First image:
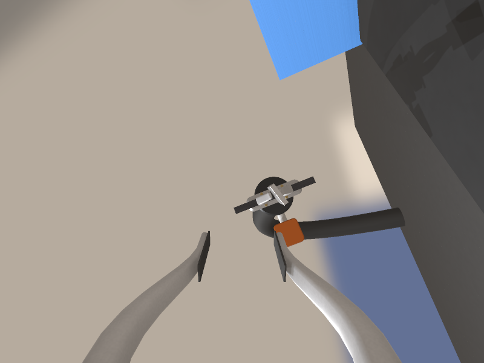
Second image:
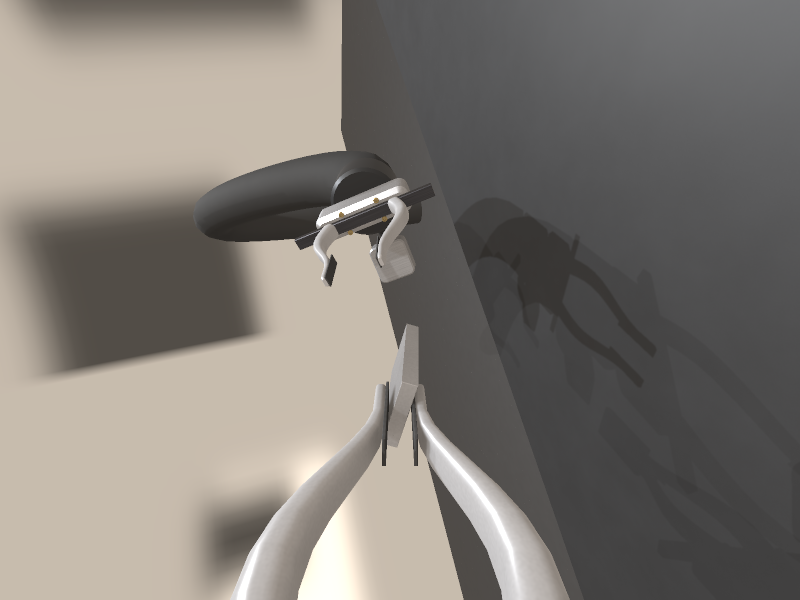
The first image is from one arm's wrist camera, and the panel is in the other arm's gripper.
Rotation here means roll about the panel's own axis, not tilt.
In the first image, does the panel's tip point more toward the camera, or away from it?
Toward

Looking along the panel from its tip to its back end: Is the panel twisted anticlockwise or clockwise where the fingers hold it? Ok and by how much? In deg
15.9° anticlockwise
